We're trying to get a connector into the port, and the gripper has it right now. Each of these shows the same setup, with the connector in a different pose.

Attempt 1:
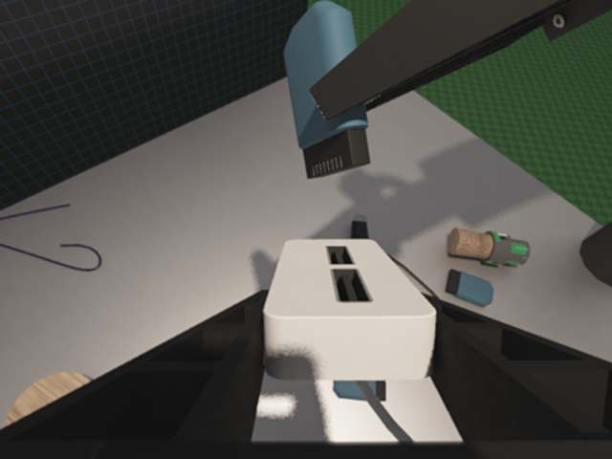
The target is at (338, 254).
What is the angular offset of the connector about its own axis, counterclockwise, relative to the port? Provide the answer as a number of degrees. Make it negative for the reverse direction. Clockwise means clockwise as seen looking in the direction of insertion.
30
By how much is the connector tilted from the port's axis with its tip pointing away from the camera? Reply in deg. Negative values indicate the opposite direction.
-5
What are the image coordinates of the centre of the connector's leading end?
(336, 172)

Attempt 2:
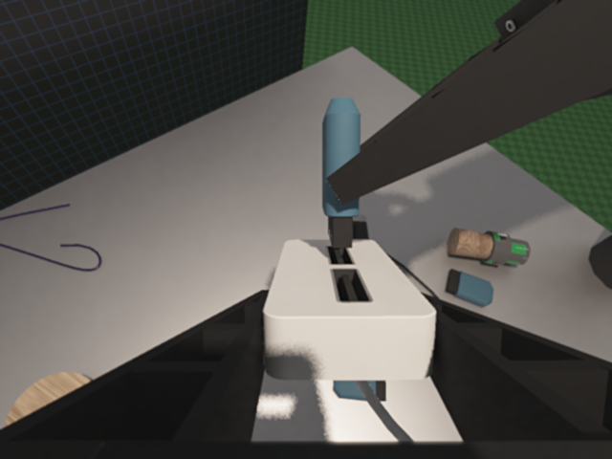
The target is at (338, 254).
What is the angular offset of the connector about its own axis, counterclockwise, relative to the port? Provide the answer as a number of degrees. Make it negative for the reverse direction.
0
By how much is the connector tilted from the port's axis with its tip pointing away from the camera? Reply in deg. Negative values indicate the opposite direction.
0
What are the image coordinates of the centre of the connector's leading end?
(339, 239)

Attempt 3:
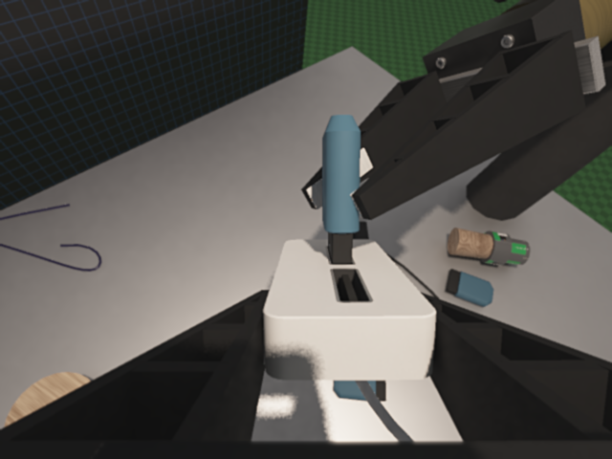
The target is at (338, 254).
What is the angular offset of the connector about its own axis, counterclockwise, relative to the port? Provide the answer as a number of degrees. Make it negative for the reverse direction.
0
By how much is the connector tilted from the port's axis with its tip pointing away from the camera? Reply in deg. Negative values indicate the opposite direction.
0
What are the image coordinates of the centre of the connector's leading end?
(339, 253)

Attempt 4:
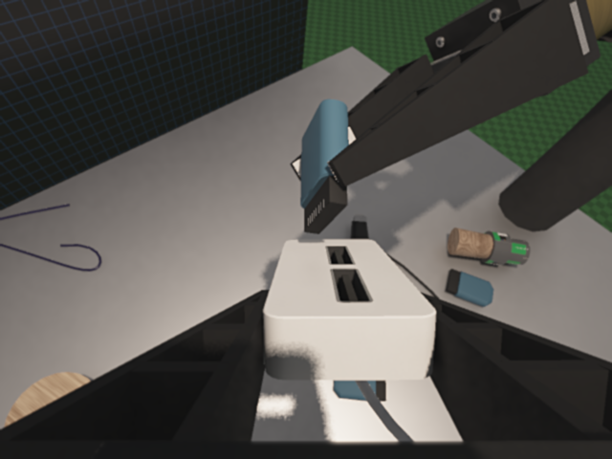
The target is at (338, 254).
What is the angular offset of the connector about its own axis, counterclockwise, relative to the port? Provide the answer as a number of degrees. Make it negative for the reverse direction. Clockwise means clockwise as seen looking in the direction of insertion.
19
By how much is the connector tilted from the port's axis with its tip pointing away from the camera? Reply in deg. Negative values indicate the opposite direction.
-33
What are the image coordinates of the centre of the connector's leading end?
(324, 219)
